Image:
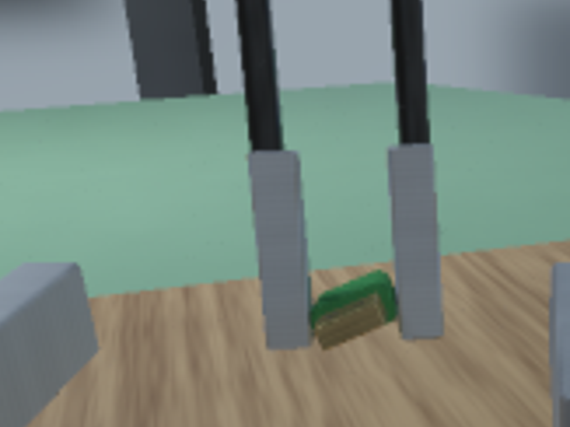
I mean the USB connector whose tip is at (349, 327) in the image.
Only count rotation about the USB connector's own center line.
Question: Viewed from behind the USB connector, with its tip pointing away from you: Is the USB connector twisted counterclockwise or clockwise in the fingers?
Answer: Clockwise

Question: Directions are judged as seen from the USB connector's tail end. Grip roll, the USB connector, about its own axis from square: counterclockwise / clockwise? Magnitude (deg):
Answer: 19.9° clockwise

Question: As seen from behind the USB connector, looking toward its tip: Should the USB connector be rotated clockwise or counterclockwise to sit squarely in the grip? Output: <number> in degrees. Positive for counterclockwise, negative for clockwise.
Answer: 19.9

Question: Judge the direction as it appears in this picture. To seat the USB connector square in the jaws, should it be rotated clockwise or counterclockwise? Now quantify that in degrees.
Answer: 19.9° clockwise
